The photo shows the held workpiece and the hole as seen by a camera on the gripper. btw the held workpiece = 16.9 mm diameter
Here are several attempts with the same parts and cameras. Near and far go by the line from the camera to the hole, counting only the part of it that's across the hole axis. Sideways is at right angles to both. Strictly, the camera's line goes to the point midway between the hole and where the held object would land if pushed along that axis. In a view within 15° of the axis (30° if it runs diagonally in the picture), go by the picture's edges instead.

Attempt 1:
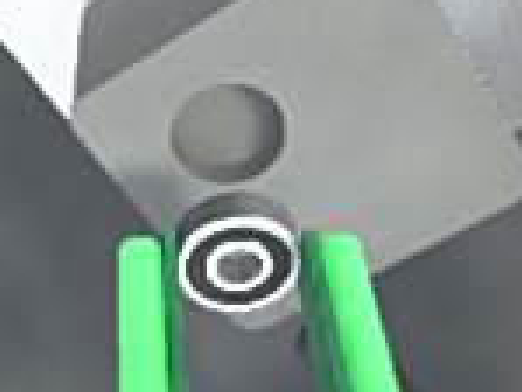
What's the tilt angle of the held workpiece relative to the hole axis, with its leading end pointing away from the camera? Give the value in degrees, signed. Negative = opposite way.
-5

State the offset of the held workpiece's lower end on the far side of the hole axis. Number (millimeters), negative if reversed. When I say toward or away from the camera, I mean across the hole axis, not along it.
6

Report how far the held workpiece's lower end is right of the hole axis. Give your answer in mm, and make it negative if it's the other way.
-1
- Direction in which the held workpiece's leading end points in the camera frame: [-0.02, -0.65, 0.76]

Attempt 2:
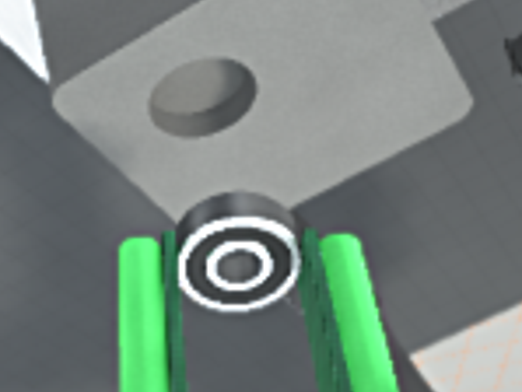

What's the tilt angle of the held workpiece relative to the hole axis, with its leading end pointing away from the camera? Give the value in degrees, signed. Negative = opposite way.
13

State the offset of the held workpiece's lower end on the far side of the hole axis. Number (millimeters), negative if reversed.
-1

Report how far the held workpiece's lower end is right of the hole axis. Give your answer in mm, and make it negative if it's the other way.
-2
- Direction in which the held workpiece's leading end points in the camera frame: [-0.02, -0.65, 0.76]

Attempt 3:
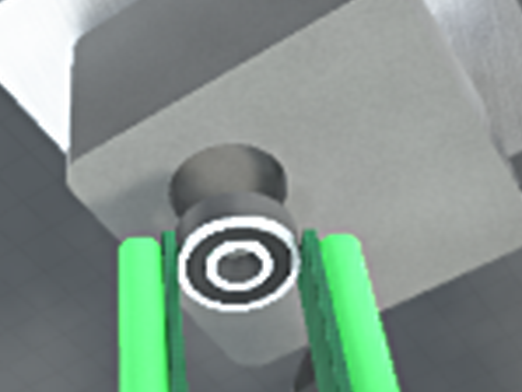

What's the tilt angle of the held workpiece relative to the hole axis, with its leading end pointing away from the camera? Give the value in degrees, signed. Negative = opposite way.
0

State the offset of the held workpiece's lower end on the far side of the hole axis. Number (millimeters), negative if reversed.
0

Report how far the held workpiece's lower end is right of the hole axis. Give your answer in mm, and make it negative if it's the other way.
0
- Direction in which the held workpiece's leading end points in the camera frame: [-0.02, -0.65, 0.76]

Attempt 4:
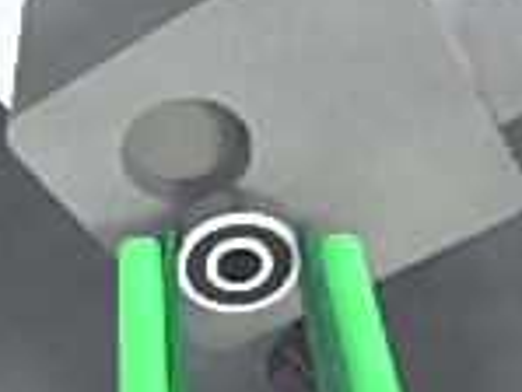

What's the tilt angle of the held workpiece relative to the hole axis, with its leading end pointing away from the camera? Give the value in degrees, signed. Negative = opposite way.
3

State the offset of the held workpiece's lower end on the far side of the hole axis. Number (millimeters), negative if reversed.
14

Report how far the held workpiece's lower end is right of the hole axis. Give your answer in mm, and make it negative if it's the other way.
5
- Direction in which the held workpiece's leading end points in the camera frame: [-0.02, -0.61, 0.79]

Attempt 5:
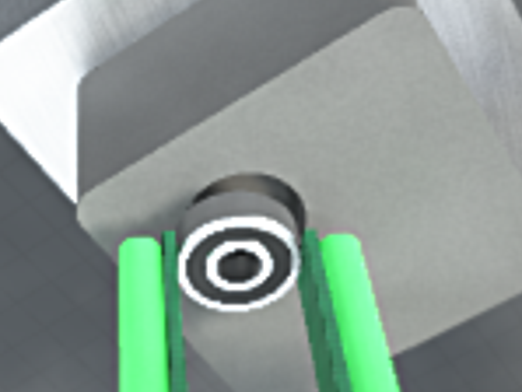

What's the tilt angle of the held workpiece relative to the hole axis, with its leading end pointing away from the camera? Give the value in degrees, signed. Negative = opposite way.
-4

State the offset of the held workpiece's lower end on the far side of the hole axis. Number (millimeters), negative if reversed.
0

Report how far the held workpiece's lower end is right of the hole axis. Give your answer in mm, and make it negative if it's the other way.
-2
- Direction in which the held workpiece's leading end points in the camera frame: [-0.02, -0.65, 0.76]

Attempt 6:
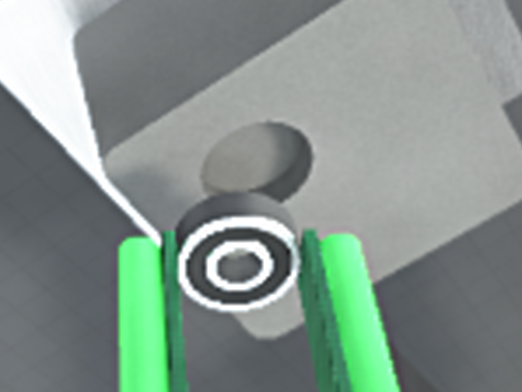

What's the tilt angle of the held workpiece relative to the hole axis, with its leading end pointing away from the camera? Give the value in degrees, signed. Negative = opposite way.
4

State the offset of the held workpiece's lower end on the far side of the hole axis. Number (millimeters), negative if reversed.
-3

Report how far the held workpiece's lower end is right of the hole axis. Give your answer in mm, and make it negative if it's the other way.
-7
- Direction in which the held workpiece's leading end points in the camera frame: [-0.02, -0.65, 0.76]

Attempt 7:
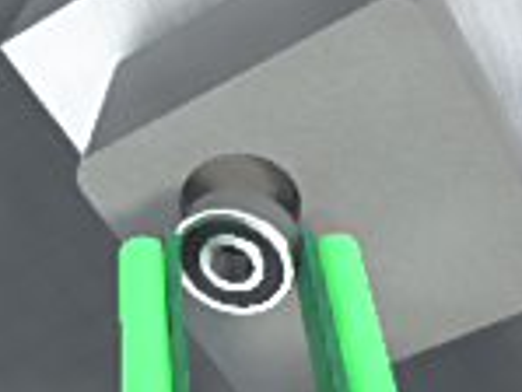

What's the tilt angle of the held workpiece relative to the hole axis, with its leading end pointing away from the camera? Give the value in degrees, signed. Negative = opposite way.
-3

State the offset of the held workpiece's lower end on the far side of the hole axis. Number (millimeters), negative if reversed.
2

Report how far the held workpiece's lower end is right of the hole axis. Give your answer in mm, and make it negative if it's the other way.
1
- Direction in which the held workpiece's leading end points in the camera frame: [0.33, -0.55, 0.76]

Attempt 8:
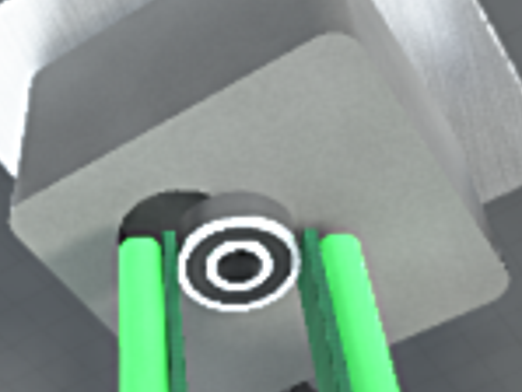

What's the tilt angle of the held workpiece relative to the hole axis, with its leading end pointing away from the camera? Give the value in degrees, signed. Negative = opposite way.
-1

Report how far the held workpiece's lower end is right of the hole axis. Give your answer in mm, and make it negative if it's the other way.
7
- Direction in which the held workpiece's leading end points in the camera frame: [-0.02, -0.65, 0.76]
